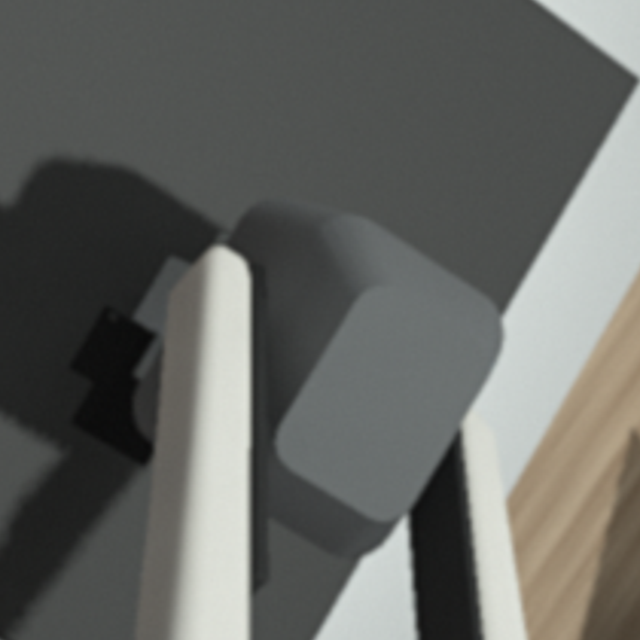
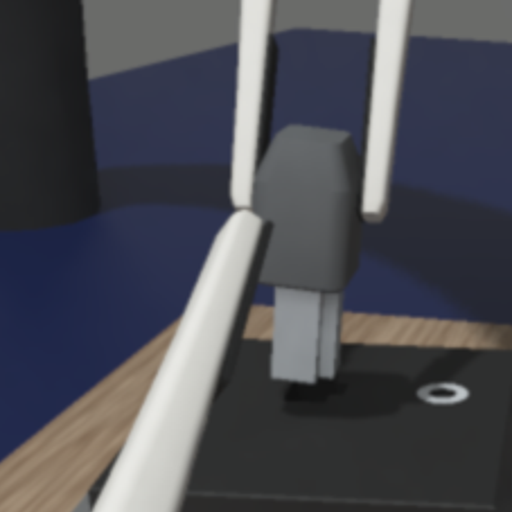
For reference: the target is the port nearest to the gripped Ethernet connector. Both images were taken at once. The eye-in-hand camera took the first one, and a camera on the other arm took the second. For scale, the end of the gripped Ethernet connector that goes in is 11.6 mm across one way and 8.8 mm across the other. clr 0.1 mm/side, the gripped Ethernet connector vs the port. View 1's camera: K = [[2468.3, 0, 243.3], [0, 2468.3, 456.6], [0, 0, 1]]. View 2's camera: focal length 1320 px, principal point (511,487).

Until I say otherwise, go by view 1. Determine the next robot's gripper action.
Swing the gripped Ethernet connector's back end 6° to the far side, pivoting on its tip. Shift the gripped Ethernet connector 4.8 mm toward the bottom of the picture and 1.3 mm to the near side. Then push it straight in.
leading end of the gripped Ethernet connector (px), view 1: (214,327)
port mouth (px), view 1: (149,374)
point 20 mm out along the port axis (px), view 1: (255,419)
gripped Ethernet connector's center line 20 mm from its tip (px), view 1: (300,366)
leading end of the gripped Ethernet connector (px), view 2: (300,369)
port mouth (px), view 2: (311,387)
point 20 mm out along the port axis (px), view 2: (305,266)
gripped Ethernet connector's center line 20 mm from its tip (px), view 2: (307,242)
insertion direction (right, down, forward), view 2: [-0.02, 0.90, 0.44]
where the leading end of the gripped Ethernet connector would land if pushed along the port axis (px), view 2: (302,399)
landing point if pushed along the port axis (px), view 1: (189,318)
